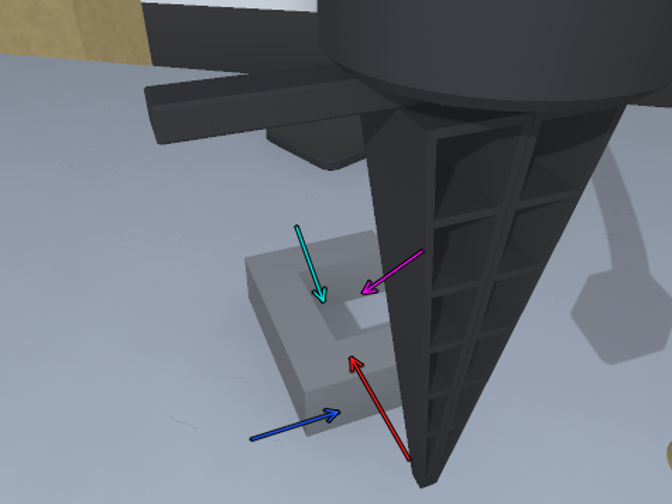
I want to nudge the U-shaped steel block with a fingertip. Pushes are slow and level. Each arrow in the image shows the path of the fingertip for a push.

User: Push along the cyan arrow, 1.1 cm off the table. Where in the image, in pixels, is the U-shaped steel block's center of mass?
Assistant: (331, 321)

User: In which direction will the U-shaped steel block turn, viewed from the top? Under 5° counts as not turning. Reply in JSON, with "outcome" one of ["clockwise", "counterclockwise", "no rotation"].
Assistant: {"outcome": "no rotation"}
